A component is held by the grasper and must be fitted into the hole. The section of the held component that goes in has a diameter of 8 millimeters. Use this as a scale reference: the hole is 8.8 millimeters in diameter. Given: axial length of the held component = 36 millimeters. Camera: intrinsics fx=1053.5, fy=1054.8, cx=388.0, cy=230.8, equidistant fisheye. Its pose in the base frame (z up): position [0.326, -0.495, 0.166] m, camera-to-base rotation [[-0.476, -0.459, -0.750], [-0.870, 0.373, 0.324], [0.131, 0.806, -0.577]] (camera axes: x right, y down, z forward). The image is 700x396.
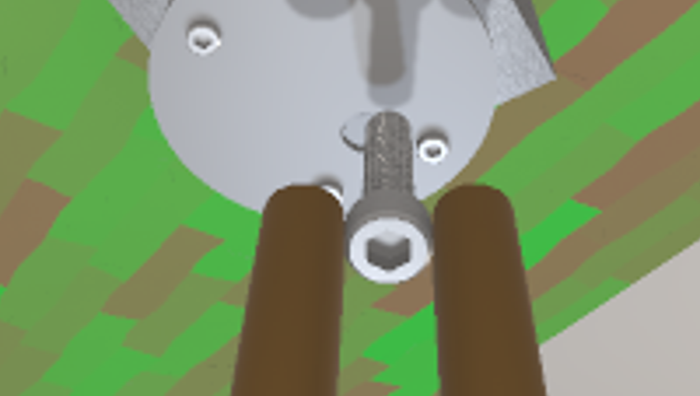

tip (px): (388,130)
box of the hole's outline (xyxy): [341, 112, 391, 152]
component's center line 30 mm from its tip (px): (388,228)
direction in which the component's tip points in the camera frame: [0.00, -0.55, 0.83]
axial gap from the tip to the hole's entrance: 6.3 mm
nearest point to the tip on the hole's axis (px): (366,154)
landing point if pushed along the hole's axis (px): (388,108)
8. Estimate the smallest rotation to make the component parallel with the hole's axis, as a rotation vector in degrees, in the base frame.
[-4, -8, 1]
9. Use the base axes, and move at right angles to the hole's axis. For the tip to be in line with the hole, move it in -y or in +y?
+y
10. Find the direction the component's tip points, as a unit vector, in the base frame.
[-0.37, 0.06, -0.93]
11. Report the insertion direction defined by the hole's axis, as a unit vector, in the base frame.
[-0.25, 0.00, -0.97]
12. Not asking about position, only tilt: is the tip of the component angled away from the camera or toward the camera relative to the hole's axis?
away
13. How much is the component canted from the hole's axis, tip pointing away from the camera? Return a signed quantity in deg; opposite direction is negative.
8
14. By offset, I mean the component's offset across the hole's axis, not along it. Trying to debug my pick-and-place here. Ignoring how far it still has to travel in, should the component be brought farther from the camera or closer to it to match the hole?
Farther
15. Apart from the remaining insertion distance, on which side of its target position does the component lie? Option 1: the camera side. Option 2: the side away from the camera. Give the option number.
1
